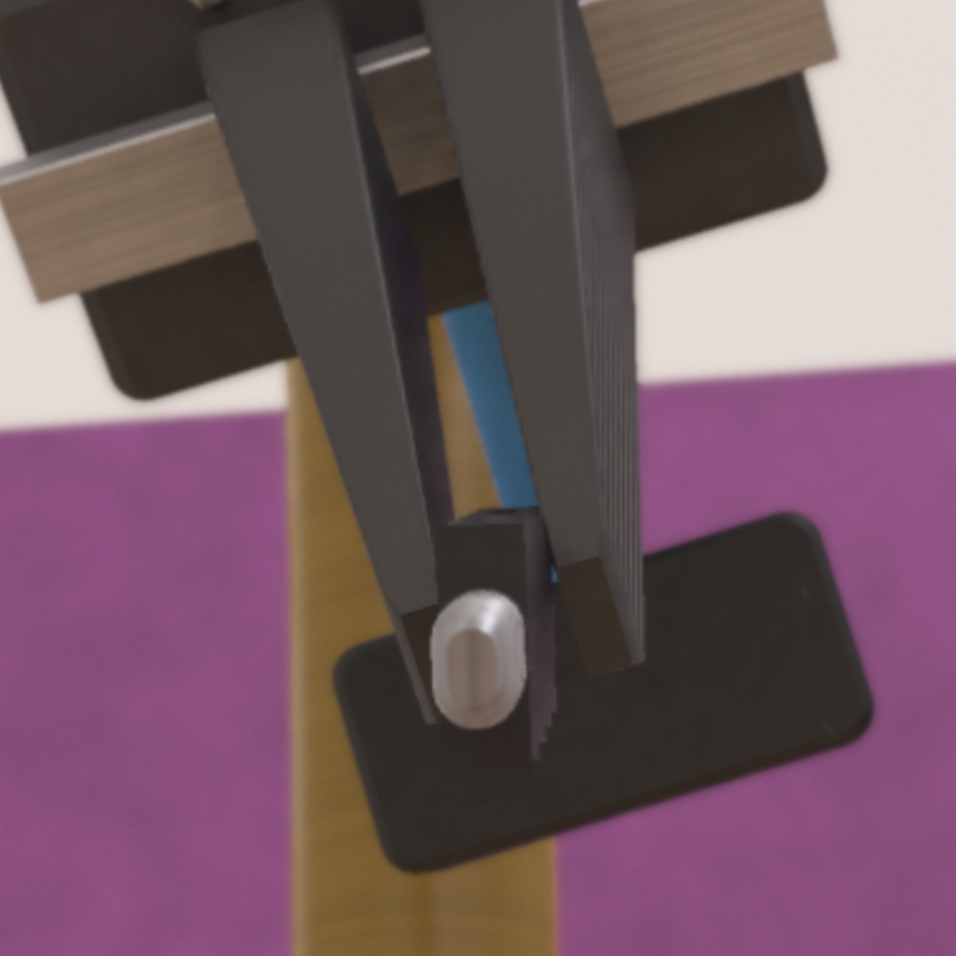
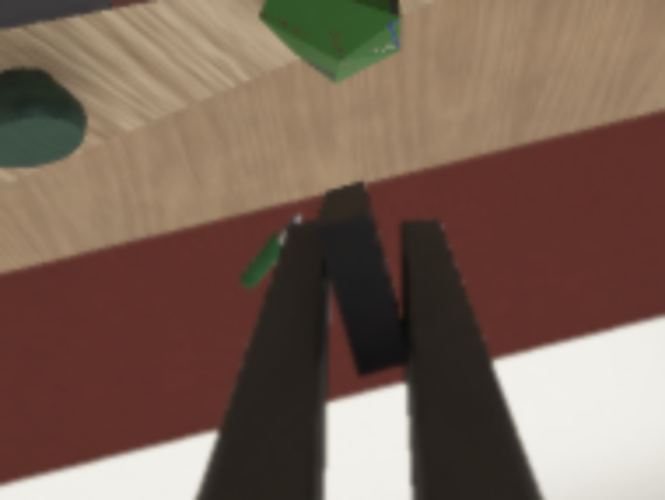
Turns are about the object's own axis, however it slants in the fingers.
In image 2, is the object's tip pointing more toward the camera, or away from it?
Away
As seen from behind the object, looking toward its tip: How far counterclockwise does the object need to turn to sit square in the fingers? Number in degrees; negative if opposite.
-15
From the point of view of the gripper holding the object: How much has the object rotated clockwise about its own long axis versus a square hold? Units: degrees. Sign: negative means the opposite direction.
-15
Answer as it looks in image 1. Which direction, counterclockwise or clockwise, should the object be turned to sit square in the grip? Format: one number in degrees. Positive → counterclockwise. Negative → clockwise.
15
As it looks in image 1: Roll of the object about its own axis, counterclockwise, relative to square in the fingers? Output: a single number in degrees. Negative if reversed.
-15
